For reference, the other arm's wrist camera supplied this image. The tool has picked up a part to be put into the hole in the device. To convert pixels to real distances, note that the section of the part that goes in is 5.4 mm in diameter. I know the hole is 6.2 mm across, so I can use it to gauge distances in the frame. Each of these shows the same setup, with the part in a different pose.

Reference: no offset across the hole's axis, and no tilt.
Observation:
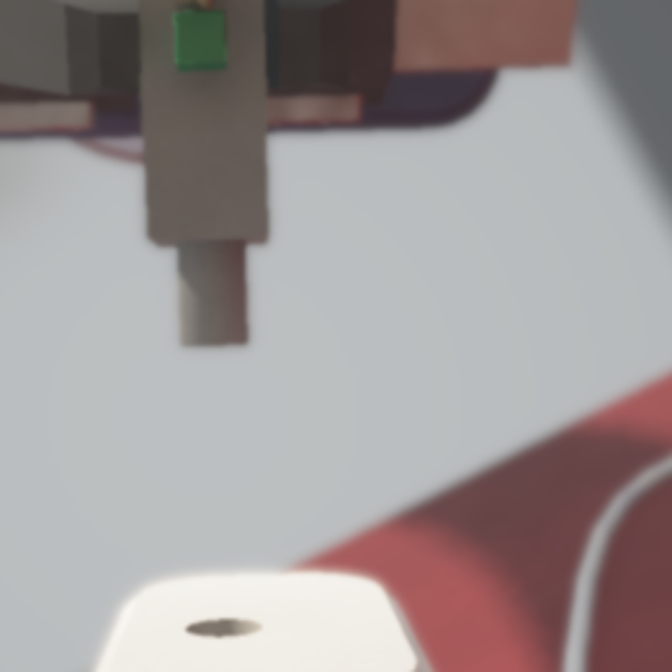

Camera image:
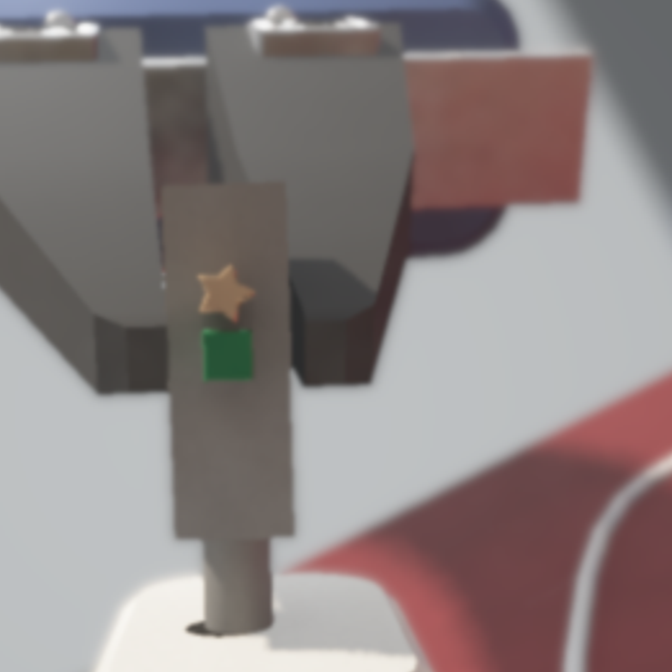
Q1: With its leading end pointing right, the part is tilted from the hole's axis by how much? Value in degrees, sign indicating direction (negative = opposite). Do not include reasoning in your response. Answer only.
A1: 0
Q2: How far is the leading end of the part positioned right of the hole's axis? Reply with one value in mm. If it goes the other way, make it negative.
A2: +1.2
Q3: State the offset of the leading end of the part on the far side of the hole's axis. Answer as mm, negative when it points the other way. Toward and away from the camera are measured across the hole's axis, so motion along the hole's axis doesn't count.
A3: -0.3
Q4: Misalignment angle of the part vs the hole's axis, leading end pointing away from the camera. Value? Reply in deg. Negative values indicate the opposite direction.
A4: 0
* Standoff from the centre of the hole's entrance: 0.2 mm

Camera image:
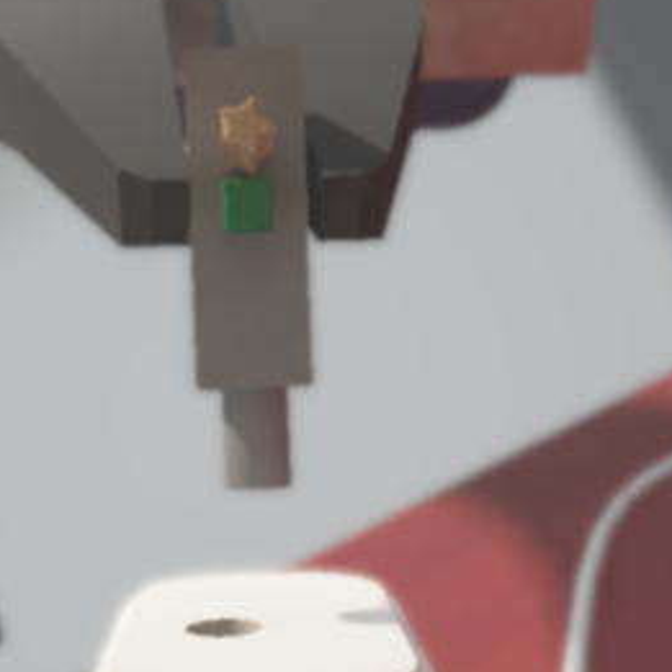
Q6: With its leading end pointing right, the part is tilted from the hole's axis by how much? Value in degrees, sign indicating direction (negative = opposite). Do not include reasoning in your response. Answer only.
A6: 0
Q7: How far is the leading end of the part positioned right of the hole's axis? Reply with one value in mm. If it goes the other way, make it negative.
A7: +3.1
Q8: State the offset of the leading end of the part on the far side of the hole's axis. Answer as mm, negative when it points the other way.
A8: +3.0
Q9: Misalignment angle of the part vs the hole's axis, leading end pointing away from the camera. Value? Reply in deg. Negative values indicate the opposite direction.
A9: -4
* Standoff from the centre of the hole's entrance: 10.5 mm

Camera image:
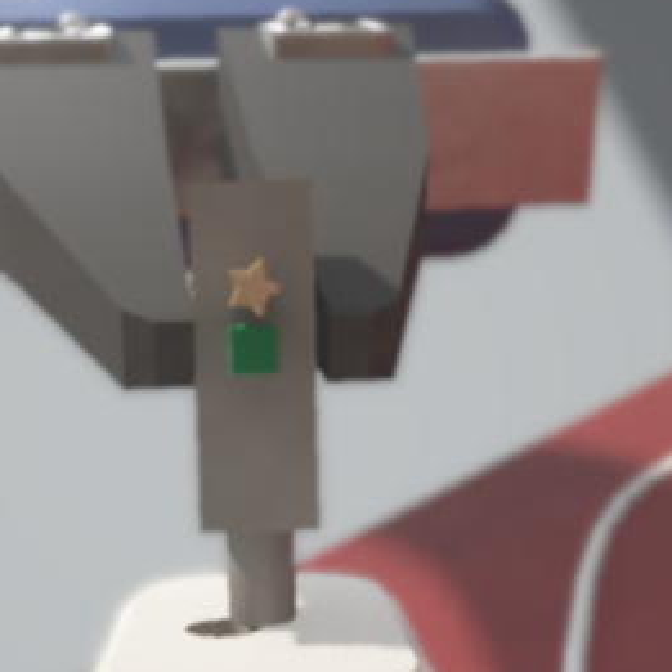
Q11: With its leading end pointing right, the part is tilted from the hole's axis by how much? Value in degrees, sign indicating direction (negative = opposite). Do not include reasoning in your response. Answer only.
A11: 0
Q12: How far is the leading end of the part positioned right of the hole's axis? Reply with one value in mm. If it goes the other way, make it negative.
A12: +3.1
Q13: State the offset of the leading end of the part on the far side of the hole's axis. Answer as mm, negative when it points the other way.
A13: +1.0
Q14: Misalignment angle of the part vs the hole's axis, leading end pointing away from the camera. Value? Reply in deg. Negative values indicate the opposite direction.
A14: 0
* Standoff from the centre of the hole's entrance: 0.4 mm

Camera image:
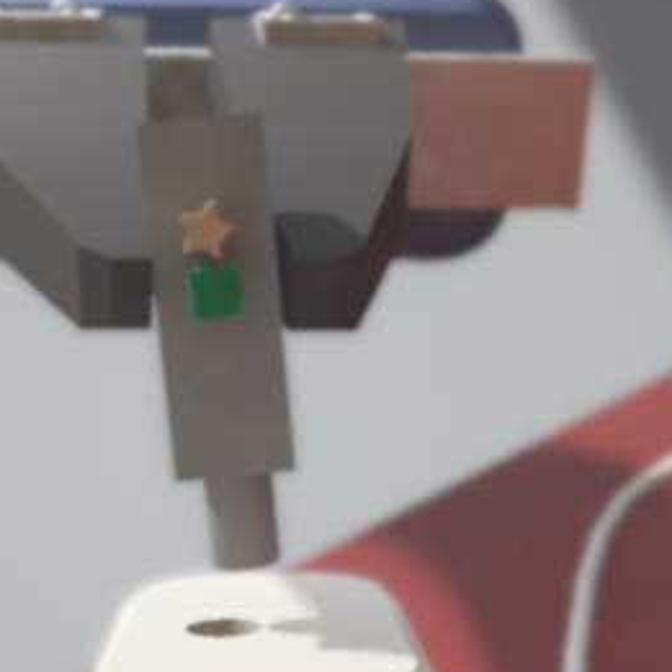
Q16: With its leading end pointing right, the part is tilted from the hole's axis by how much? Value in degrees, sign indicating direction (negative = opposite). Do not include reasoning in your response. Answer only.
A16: +4
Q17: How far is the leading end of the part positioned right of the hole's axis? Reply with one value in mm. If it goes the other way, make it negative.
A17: +1.9
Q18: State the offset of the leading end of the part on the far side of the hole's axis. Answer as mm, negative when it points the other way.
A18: +0.3
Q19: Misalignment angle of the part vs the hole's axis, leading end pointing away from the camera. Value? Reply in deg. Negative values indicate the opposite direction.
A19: +3
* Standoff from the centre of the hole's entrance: 5.1 mm

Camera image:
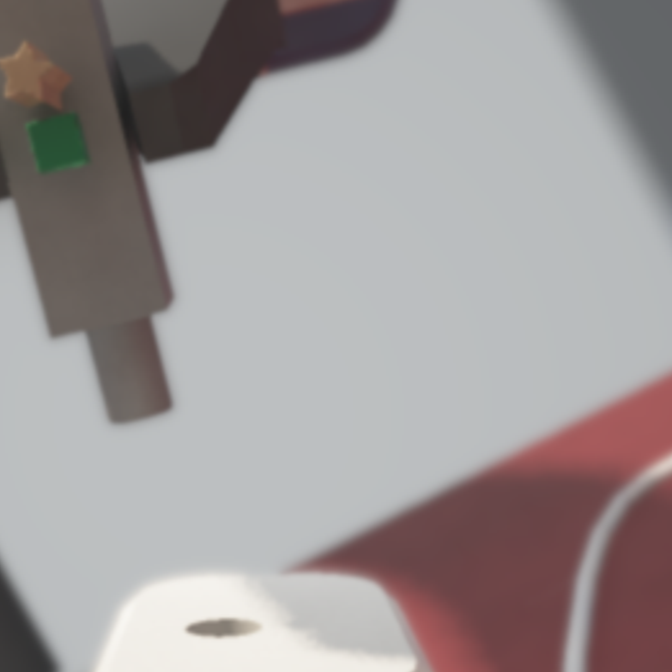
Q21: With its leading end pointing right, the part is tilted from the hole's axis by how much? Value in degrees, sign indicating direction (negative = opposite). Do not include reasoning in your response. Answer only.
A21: +12
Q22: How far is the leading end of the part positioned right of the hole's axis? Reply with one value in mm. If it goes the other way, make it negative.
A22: -5.8
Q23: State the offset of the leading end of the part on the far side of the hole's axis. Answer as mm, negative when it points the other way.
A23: +2.4
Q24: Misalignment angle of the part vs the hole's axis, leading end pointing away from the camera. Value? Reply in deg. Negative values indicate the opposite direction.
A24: +5
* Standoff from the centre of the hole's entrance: 16.6 mm

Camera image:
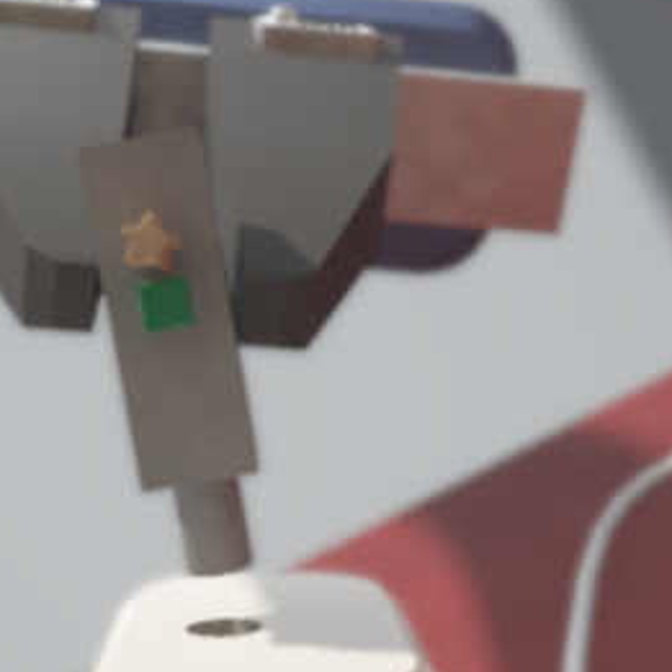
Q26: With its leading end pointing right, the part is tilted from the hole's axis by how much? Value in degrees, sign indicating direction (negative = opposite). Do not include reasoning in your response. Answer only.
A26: +8
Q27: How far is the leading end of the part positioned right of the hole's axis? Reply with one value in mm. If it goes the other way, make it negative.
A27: 0.0
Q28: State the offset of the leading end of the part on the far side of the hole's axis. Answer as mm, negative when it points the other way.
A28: +1.6
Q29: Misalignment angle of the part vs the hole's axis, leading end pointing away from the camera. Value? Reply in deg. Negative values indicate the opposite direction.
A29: +1
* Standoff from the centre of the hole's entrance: 4.3 mm

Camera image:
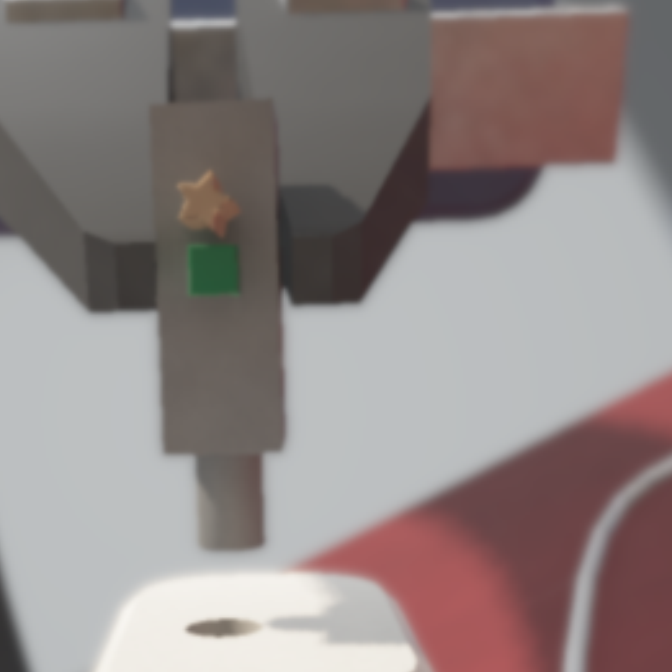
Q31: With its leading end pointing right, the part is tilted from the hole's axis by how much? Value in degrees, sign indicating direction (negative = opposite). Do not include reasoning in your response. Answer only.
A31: 0
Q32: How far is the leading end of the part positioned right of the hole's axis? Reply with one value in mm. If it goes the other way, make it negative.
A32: +0.8
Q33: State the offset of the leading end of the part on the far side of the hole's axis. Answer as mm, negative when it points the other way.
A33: +1.2
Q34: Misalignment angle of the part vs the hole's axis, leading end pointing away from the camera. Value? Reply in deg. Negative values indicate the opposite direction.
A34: 0
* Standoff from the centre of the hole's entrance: 6.2 mm
